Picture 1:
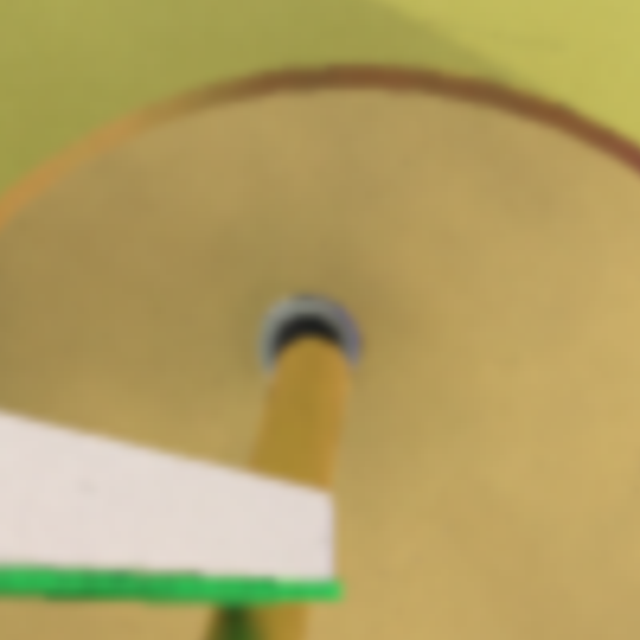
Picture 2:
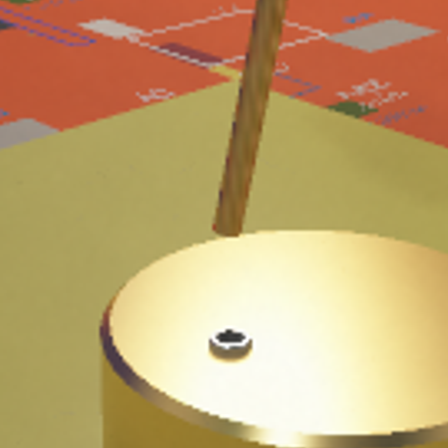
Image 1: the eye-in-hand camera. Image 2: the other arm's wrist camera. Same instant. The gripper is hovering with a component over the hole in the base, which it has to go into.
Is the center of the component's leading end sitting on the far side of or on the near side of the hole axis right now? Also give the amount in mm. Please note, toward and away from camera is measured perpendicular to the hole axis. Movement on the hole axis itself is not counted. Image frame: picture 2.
1.6 mm to the far side
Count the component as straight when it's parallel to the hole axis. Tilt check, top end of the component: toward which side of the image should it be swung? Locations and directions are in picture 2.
Left
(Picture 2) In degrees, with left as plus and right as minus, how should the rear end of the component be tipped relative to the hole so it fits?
+9°
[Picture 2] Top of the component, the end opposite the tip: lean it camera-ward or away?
Camera-ward
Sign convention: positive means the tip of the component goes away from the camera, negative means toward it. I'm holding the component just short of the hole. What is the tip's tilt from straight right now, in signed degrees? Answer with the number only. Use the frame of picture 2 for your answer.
-5
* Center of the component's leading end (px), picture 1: x=311, y=375
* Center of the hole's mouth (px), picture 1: x=306, y=347
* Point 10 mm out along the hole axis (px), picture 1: x=296, y=363
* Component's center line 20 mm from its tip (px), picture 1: x=290, y=473
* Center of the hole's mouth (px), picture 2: x=230, y=337
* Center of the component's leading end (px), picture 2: x=226, y=231
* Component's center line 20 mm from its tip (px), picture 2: x=247, y=126
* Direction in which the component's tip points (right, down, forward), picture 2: [-0.19, 0.92, 0.35]
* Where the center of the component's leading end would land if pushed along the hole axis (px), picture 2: x=224, y=332
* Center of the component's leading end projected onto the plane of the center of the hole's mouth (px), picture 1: x=331, y=343
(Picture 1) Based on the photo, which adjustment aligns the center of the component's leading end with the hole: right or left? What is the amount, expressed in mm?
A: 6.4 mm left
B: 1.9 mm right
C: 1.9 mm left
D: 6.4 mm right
C
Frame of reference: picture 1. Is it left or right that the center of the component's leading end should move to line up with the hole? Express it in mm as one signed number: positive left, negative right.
+1.9
